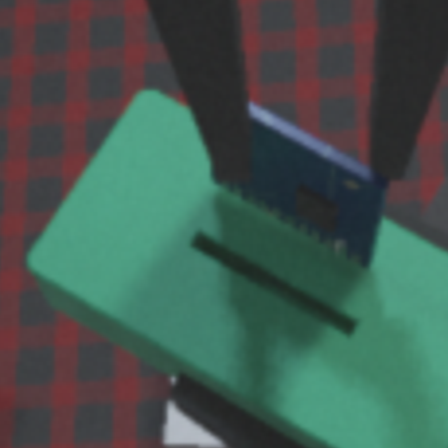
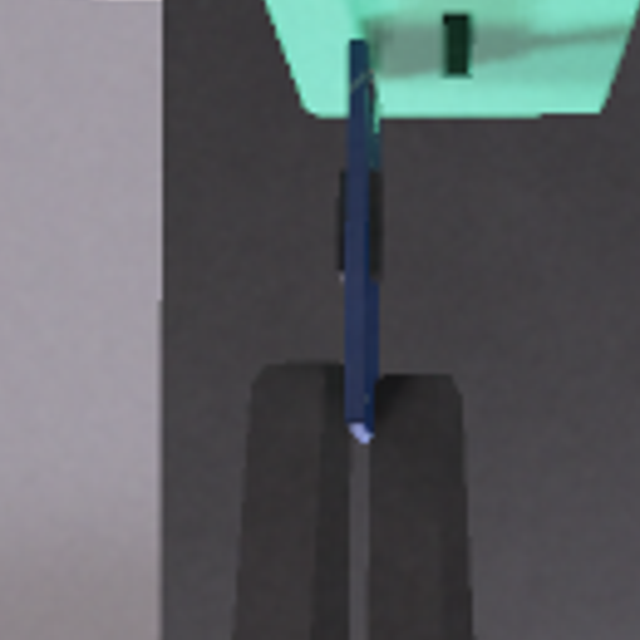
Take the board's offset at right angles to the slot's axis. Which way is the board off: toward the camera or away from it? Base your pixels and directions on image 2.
Away from the camera, 2.2 mm.
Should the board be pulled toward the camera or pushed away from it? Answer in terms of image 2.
pulled
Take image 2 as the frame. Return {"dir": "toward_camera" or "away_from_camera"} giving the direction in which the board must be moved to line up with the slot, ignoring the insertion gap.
{"dir": "toward_camera"}
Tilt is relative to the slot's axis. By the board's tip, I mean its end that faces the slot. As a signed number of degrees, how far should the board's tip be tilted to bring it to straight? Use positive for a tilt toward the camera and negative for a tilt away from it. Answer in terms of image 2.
+1.6°
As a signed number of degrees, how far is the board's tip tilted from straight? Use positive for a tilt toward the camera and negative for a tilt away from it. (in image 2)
-1.6°
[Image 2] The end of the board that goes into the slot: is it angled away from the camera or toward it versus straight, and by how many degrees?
Away from the camera, 1.6°
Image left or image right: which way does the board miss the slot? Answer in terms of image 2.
Image left
